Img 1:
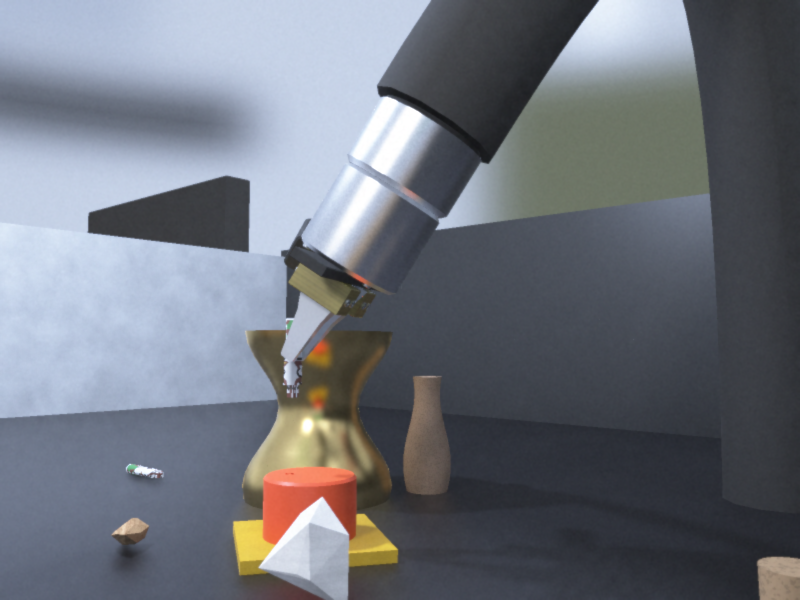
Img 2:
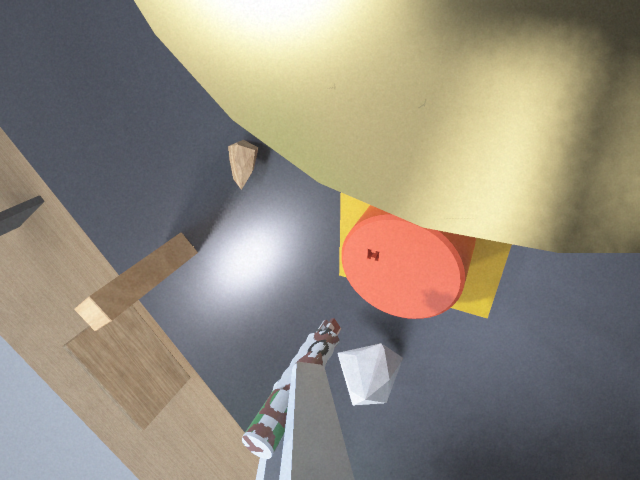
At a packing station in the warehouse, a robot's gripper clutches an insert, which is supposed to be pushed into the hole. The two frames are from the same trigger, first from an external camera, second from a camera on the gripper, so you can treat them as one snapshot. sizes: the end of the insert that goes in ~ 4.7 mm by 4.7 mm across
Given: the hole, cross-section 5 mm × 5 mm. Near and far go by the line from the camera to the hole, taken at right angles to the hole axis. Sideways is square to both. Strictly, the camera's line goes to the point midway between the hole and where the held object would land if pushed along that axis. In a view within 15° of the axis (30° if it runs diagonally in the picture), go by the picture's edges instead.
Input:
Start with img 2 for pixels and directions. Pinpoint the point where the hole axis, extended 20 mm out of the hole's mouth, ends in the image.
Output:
(355, 283)

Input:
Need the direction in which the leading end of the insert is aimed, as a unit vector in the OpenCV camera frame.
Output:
[0.44, -0.50, 0.74]

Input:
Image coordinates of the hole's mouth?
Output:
(373, 255)

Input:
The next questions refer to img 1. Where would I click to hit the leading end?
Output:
(292, 397)

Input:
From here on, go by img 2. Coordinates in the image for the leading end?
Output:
(332, 324)

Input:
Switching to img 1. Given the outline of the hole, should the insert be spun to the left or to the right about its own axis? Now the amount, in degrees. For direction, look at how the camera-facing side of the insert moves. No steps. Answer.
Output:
Left, 36 degrees

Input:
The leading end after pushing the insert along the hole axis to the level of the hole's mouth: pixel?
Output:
(291, 473)

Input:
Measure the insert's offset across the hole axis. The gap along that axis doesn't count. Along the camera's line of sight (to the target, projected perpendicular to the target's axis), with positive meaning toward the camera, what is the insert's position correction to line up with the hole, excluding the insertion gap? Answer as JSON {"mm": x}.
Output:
{"mm": 0.8}

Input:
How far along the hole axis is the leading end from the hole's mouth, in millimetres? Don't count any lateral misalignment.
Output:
43.8 mm

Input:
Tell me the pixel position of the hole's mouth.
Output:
(289, 473)

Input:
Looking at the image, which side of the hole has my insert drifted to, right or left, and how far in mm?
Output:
Right, 0.9 mm

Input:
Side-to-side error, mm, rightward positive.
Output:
0.9 mm

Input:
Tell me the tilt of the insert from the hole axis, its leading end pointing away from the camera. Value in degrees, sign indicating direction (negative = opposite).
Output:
-1

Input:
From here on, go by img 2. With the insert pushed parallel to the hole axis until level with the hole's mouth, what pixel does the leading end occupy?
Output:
(375, 254)

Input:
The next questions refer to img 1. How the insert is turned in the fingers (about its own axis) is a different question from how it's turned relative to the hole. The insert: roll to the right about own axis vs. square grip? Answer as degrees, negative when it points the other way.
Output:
-24

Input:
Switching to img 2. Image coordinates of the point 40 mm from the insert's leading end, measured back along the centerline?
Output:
(268, 427)

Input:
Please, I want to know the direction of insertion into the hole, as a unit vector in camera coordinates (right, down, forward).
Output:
[0.44, -0.51, 0.74]

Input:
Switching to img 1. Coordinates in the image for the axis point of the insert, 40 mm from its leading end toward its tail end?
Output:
(293, 328)
